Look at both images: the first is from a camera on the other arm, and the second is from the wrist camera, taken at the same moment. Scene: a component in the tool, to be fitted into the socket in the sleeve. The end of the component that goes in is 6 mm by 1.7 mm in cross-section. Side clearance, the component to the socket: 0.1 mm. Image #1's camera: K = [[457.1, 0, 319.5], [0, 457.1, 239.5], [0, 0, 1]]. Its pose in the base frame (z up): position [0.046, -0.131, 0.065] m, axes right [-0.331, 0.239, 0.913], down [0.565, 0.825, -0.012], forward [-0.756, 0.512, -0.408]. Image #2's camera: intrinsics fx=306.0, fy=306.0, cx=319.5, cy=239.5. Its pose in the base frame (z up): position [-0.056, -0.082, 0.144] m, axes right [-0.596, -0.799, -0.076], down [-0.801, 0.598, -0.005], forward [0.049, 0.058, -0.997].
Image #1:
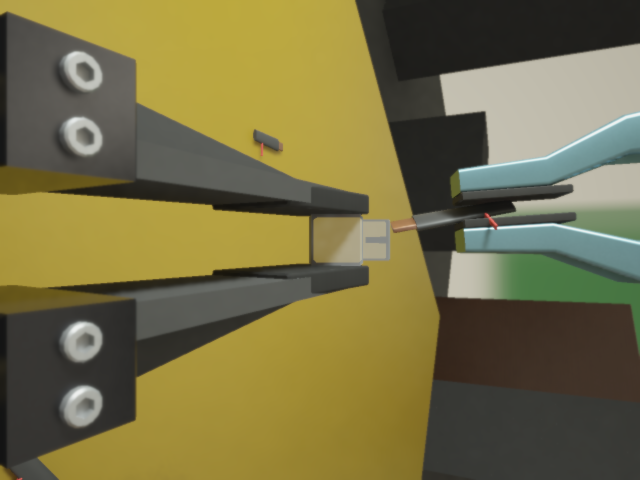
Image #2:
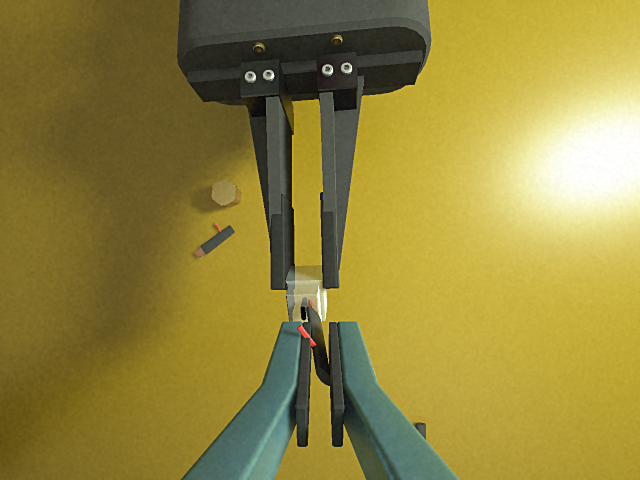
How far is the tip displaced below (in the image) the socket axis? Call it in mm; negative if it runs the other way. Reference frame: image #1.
-3.8
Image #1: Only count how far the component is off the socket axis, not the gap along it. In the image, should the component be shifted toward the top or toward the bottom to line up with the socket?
Toward the bottom
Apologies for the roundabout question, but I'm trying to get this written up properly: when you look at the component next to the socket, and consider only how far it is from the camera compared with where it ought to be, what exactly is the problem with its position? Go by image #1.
It's too close to the camera
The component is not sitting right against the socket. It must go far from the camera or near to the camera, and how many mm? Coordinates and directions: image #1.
Far from the camera, by 4.1 mm.
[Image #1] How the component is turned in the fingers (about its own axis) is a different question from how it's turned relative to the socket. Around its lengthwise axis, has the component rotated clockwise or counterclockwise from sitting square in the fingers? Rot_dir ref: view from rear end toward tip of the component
counterclockwise
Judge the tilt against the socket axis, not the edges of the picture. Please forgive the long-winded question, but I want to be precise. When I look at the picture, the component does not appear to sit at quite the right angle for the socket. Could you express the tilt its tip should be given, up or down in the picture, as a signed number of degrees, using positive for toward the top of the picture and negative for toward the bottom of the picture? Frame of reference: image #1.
+10°
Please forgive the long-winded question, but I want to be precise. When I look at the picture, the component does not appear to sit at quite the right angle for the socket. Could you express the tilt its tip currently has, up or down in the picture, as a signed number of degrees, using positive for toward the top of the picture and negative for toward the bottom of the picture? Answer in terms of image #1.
-10°
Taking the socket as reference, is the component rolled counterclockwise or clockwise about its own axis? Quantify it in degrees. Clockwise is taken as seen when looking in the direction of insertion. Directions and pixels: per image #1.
counterclockwise, 27°
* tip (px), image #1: [391, 227]
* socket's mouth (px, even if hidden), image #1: [387, 239]
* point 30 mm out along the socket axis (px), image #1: [486, 239]
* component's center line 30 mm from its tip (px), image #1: [491, 209]
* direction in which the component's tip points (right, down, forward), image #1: [-0.98, 0.18, 0.06]
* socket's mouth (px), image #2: [303, 313]
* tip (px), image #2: [312, 305]
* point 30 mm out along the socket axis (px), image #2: [291, 371]
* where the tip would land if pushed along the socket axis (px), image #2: [312, 303]
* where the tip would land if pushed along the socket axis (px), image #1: [388, 227]
